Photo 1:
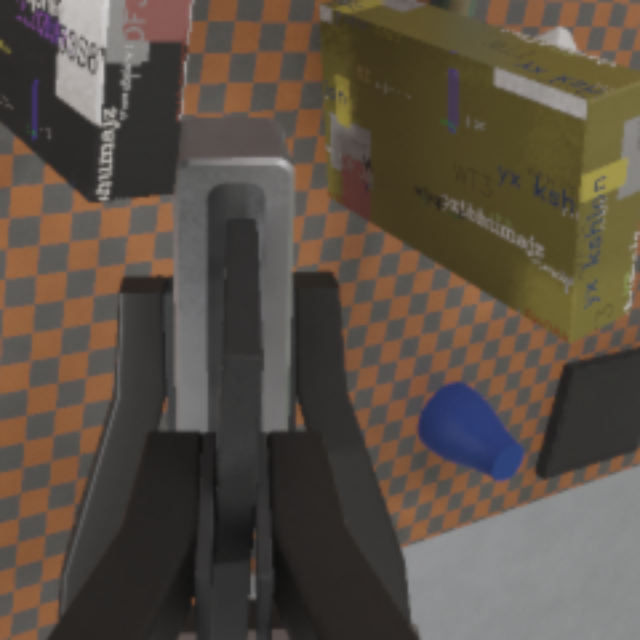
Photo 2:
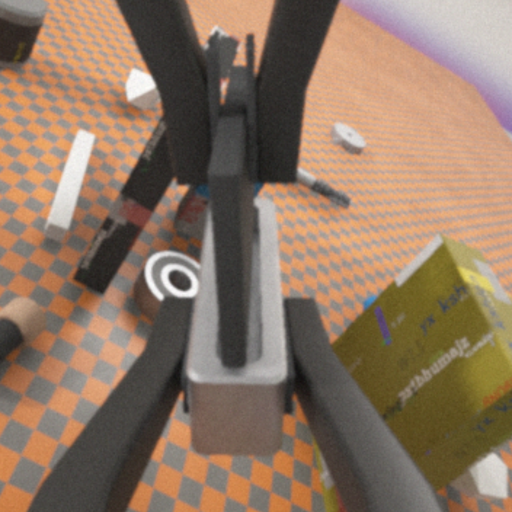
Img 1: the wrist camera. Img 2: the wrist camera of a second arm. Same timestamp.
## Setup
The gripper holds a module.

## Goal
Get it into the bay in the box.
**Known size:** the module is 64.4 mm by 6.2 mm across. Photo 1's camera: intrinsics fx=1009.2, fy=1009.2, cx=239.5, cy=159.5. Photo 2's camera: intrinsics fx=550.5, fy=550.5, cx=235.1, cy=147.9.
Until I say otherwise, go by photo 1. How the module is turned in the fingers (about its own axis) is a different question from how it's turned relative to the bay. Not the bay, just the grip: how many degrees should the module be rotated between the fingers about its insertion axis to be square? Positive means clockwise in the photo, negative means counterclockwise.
-2°
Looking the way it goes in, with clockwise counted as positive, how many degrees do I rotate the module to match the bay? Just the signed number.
-2
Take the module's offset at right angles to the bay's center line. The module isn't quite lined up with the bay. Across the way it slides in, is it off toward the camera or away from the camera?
away
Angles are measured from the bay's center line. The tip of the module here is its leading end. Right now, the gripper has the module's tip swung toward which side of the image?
Right
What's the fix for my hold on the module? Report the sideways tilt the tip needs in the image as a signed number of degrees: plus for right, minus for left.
-2°
